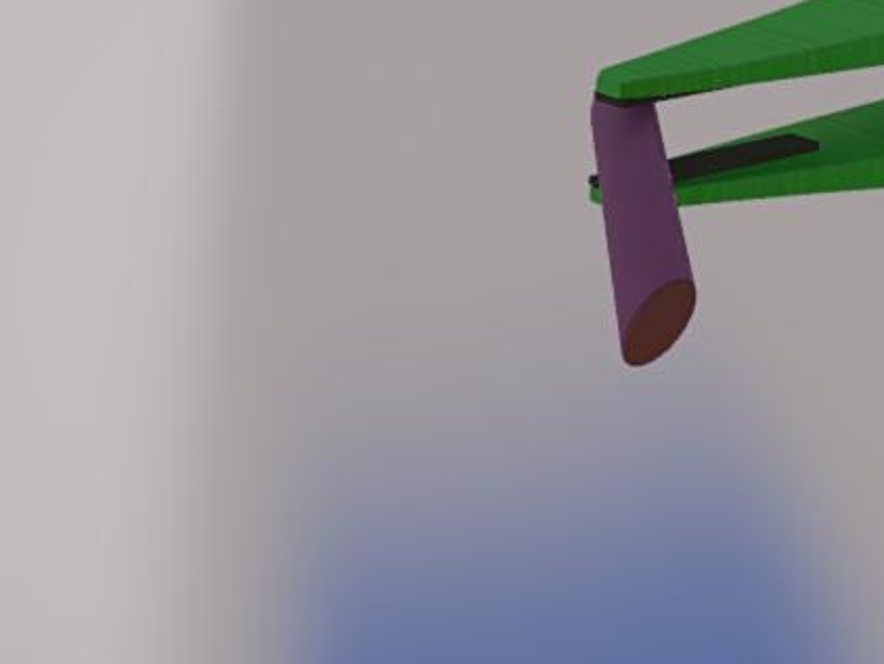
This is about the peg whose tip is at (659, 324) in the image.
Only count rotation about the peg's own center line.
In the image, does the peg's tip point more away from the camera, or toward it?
Toward
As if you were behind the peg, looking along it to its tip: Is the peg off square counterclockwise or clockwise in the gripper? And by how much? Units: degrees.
Counterclockwise, 31 degrees
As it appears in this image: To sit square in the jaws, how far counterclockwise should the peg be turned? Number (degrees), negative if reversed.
31
